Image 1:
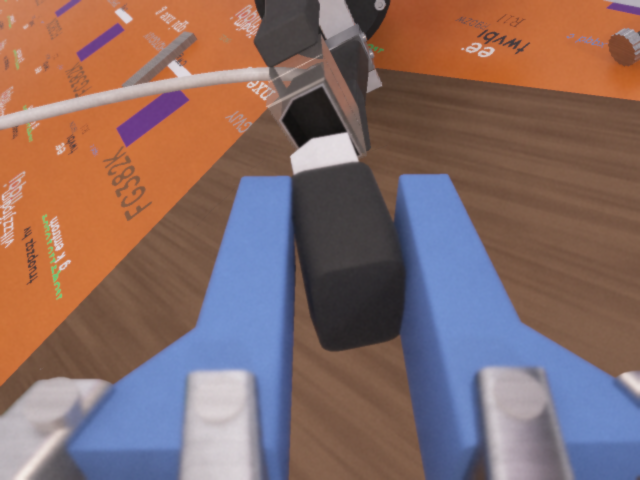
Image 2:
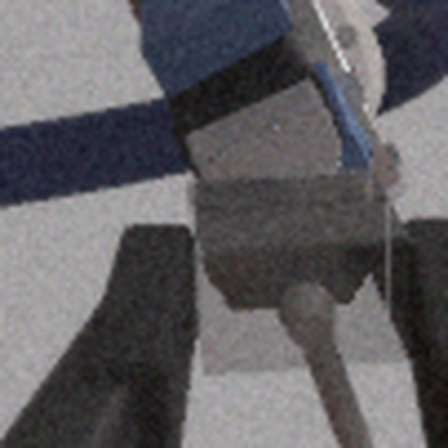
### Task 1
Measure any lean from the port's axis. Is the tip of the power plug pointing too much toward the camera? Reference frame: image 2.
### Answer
No

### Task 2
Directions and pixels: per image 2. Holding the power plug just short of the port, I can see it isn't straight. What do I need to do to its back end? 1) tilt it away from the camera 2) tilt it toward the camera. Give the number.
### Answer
1

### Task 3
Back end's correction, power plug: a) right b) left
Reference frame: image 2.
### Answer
a

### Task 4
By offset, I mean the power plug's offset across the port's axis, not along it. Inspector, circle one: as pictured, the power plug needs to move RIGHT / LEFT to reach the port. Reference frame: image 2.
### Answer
Left
